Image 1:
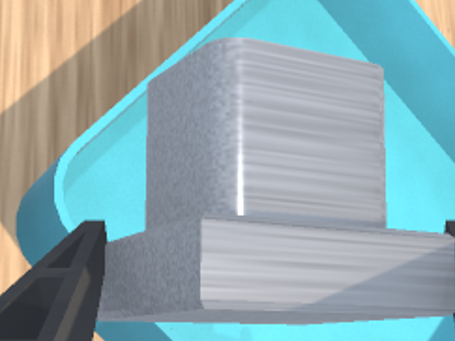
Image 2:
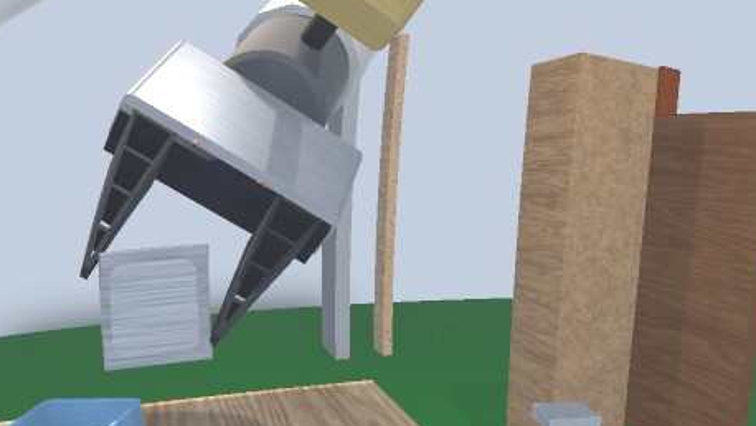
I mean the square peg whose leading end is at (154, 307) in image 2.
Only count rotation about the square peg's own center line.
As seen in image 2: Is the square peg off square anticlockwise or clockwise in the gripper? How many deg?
Anticlockwise, 30.9°
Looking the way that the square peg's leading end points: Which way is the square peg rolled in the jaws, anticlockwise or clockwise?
Clockwise
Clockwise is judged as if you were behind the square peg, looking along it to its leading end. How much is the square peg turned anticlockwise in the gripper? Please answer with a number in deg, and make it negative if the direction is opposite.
-30.9
